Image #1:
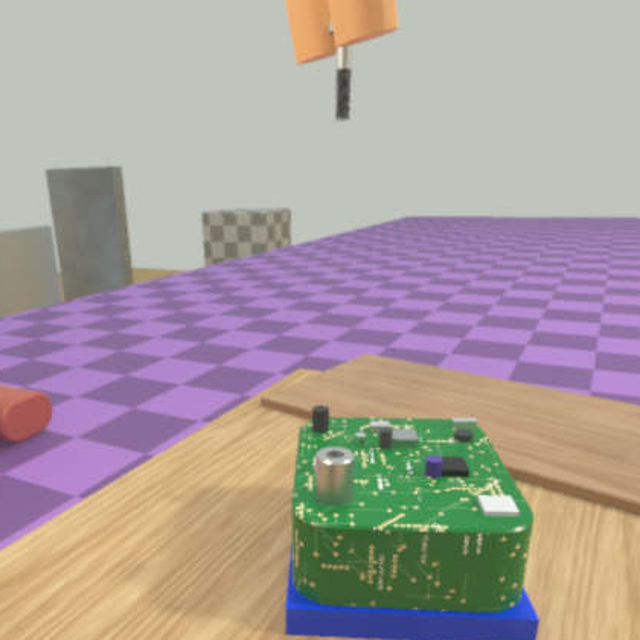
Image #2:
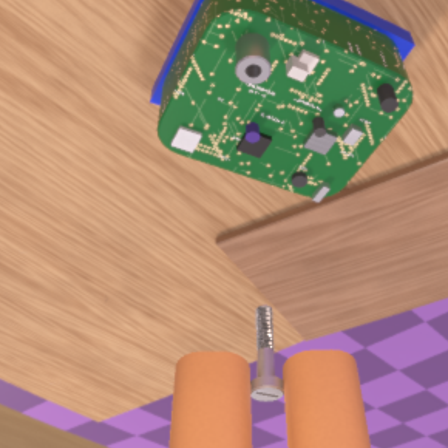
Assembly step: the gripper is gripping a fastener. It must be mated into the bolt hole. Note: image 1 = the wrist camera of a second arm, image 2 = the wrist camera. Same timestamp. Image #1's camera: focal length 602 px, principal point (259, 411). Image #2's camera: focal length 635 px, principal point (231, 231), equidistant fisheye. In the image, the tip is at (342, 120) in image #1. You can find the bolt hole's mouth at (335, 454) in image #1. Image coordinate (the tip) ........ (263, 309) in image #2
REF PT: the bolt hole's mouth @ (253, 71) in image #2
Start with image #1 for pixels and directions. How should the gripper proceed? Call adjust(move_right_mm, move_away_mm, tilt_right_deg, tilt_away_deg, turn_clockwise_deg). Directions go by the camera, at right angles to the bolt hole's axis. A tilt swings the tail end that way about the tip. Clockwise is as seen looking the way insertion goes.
adjust(-0.2, -0.1, 0, 0, 0)
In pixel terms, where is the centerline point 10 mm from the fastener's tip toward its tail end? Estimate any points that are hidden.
(344, 60)
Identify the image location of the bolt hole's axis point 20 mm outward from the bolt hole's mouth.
(336, 372)
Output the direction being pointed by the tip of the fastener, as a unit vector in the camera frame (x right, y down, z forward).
[0.02, 0.93, 0.36]
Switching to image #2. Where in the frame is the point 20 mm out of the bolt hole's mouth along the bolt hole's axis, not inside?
(255, 121)
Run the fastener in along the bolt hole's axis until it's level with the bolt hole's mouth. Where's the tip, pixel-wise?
(253, 71)
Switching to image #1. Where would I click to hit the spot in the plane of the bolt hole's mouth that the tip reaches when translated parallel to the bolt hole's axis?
(335, 454)
